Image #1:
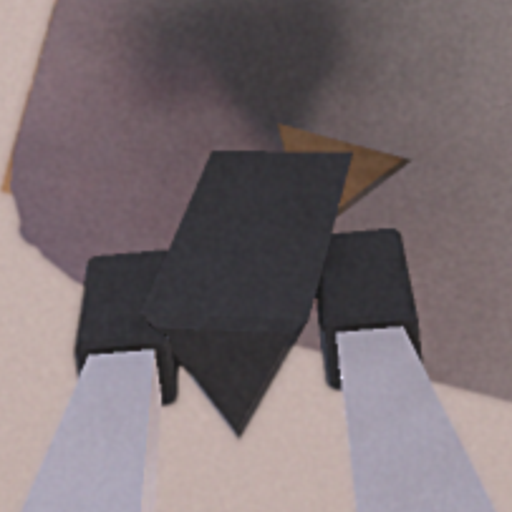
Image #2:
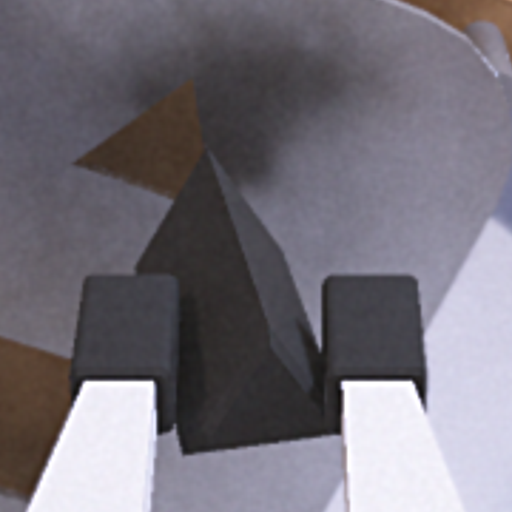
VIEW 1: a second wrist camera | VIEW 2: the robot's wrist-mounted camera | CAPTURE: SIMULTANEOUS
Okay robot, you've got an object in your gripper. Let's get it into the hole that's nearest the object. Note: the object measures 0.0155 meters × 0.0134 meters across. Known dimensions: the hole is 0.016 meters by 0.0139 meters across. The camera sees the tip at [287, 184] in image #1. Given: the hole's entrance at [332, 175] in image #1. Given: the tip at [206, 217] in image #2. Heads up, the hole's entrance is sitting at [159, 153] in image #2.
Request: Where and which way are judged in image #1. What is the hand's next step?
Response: Swing the object's rear end 11° right and 3° farther from the camera, pivoting on its tip. Twist it 23° clockwise, as seen from its rear end. Shift the object 5.0 mm right and 3.6 mm farther from the camera. Then slide it straight in.
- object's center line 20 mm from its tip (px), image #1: [251, 291]
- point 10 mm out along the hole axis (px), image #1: [336, 227]
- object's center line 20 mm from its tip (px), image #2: [244, 335]
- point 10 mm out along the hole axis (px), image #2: [156, 200]
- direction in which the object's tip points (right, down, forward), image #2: [-0.21, -0.59, 0.78]
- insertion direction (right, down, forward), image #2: [-0.03, -0.55, 0.84]
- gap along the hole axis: 6.8 mm
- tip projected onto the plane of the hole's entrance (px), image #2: [206, 185]
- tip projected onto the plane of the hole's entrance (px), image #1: [286, 149]
